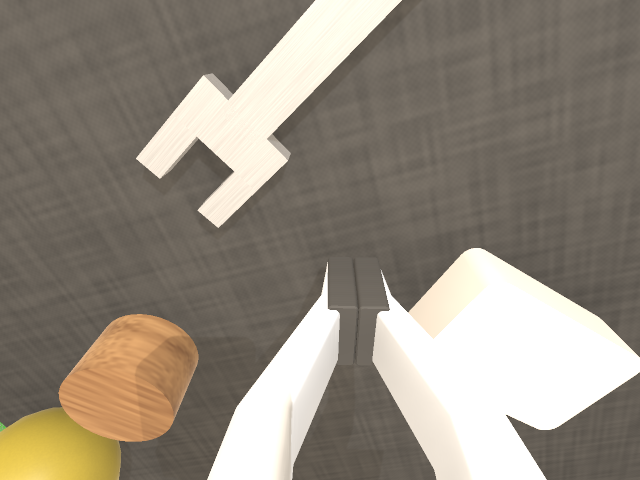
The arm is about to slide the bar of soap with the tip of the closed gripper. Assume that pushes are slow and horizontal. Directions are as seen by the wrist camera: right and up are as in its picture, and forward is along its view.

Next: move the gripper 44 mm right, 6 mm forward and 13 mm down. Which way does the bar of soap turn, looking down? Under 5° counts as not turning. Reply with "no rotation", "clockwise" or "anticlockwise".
no rotation

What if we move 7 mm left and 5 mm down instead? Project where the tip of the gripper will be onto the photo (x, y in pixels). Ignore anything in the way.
(334, 296)

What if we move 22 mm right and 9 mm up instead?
(407, 261)

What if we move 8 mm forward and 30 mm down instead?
(349, 355)

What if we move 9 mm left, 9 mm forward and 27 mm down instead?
(328, 347)
